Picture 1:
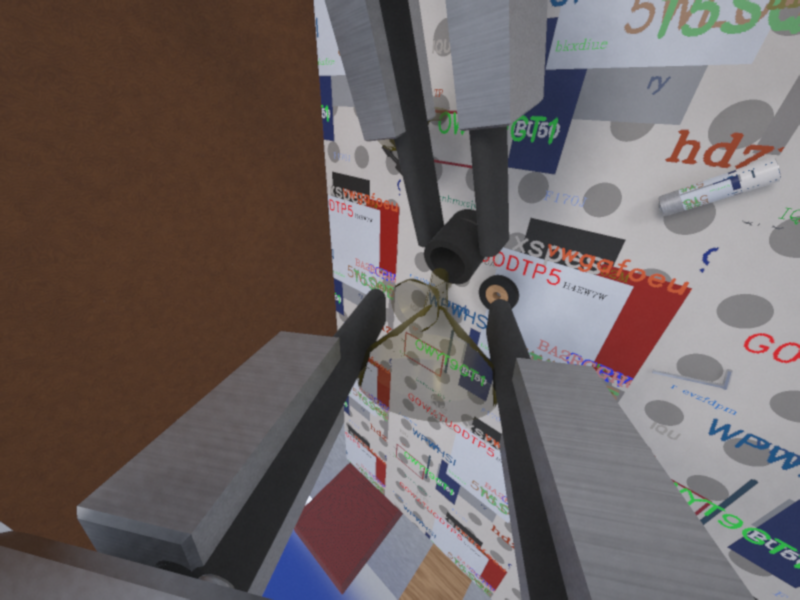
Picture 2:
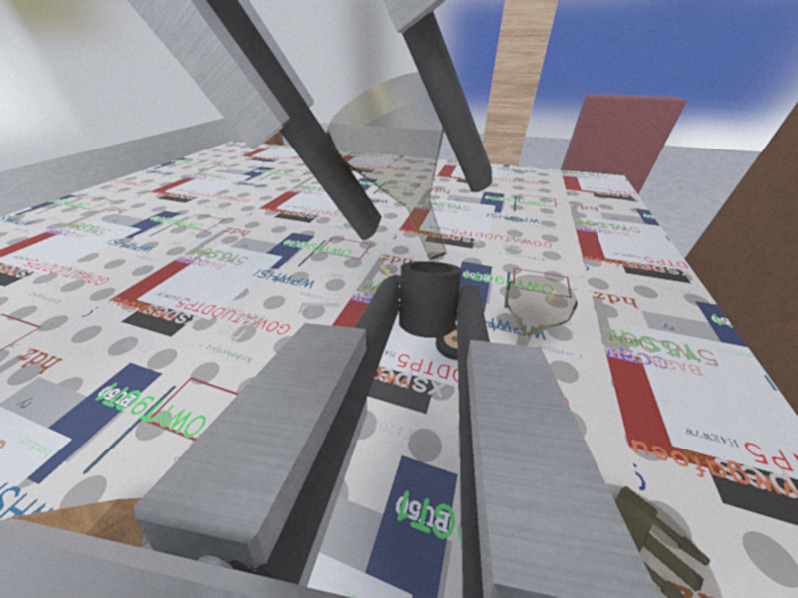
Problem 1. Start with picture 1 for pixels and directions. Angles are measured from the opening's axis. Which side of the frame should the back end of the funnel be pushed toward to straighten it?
Left
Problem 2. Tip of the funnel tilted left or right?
Left
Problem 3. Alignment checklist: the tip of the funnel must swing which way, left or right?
right
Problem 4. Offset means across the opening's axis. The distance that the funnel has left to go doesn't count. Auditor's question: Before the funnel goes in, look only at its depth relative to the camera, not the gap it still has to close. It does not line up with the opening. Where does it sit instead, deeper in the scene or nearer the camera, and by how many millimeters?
Deeper in the scene, 6 mm
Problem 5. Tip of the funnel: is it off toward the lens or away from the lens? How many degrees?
Away from the lens, 14°
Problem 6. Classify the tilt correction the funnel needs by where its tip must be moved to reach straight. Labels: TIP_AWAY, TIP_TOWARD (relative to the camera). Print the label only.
TIP_TOWARD
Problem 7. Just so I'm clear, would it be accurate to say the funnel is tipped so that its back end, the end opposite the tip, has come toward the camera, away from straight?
Yes
